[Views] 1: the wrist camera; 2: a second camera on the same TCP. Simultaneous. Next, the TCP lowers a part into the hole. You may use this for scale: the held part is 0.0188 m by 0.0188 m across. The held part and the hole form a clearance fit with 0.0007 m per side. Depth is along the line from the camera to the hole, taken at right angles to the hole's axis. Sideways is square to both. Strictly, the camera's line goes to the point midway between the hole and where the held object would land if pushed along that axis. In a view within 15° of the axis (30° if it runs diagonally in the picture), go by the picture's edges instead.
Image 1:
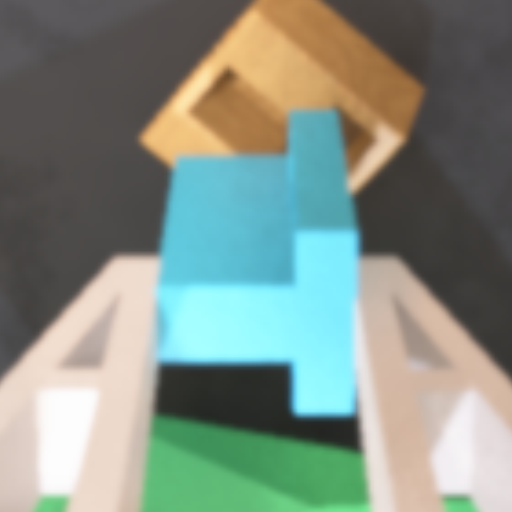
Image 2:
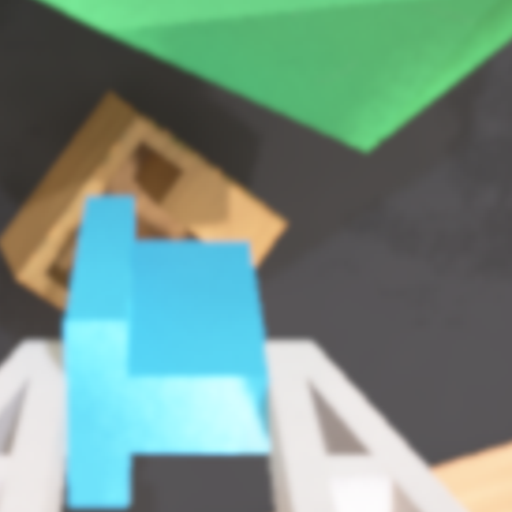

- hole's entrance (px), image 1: (268, 140)
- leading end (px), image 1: (256, 184)
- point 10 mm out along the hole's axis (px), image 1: (247, 176)
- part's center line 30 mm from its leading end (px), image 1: (256, 305)
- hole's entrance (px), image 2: (155, 251)
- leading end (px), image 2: (168, 272)
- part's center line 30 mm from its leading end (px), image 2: (168, 396)
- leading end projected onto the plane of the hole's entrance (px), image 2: (146, 246)
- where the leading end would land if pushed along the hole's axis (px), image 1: (277, 146)
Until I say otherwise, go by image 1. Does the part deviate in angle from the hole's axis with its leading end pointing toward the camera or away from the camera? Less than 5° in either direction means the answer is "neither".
away
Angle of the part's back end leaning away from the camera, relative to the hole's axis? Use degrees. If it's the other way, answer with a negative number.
-11.3
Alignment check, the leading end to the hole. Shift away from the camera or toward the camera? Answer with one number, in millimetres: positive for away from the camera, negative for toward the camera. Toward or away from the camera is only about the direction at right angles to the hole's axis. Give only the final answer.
-0.1
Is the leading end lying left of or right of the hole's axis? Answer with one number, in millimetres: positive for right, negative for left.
+1.4
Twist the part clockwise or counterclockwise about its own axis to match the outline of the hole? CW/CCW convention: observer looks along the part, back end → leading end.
clockwise
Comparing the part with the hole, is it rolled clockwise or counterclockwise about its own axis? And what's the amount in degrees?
counterclockwise, 38.5°
